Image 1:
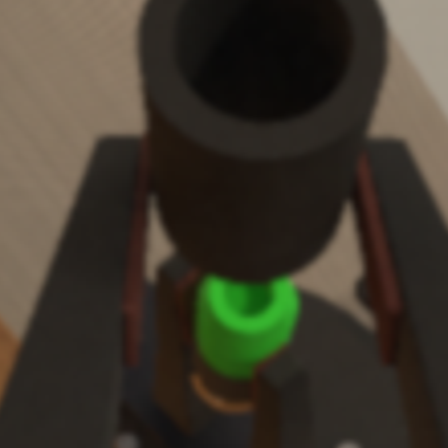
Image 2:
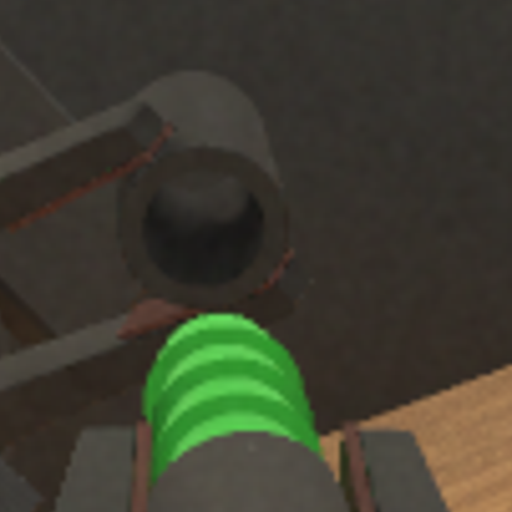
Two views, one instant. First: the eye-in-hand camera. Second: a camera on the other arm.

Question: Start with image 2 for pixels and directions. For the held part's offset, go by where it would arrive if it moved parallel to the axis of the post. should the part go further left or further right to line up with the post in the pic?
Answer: further left
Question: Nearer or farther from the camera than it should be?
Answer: farther
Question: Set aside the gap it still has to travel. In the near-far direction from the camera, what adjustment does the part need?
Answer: Move it nearer the camera.
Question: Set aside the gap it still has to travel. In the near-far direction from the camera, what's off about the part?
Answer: It's too far from the camera.
